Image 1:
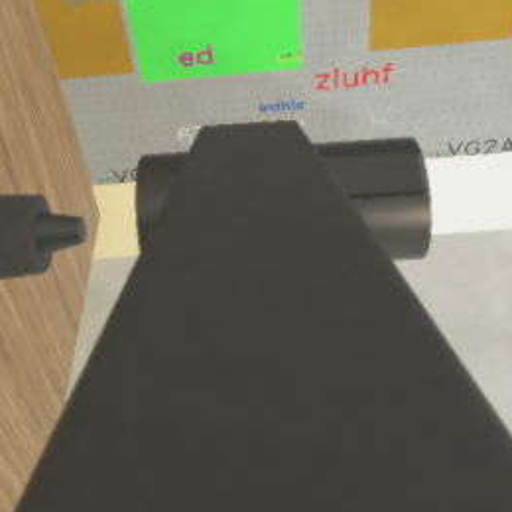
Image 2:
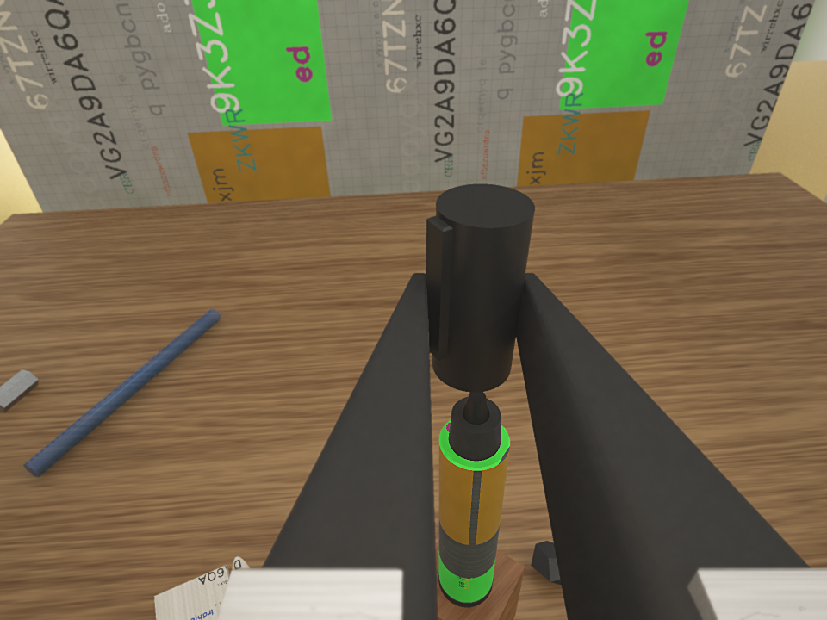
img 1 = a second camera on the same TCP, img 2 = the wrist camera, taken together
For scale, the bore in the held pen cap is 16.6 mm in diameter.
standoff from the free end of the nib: 11.2 mm
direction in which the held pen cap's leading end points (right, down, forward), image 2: [0.00, 0.79, 0.61]
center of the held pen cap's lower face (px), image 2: (471, 364)
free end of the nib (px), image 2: (477, 395)
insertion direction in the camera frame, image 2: [0.02, 0.79, 0.61]

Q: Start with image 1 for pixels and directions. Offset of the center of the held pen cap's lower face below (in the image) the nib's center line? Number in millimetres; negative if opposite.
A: -2.0

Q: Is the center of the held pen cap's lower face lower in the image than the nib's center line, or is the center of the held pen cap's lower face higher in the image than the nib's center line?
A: higher
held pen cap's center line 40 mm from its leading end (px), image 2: (483, 228)
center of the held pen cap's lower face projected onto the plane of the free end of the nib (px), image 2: (469, 394)

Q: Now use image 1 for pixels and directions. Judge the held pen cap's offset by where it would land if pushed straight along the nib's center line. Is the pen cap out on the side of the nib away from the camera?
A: No

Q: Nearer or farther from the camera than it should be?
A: nearer
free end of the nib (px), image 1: (83, 230)
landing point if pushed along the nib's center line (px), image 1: (81, 219)
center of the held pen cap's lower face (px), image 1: (145, 214)

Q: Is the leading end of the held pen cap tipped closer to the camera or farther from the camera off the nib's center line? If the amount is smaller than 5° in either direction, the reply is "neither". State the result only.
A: neither
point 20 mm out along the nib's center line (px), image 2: (480, 340)
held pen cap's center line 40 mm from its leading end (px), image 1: (380, 199)
